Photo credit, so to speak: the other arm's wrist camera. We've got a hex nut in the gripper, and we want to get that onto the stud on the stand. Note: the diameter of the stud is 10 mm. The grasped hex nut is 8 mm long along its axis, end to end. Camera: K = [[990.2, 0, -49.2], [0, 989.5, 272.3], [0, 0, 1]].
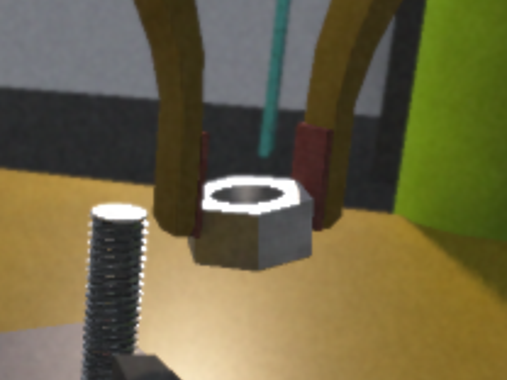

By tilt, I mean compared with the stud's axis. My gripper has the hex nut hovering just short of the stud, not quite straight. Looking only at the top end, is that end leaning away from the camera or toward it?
Toward the camera.

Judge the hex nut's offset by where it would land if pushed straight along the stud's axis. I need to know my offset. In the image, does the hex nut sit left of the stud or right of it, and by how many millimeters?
Right of it, 20.0 mm

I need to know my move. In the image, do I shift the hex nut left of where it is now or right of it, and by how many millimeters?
Left of it, 20.0 mm

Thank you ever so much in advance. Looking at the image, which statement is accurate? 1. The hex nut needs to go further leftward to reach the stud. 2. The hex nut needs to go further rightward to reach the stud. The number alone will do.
1

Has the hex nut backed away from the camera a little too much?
No

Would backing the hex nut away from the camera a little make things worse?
No

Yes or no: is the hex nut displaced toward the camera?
Yes

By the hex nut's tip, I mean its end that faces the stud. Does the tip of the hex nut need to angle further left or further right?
Further left

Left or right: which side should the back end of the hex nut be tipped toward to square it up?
Right

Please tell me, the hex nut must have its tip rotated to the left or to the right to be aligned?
To the left.
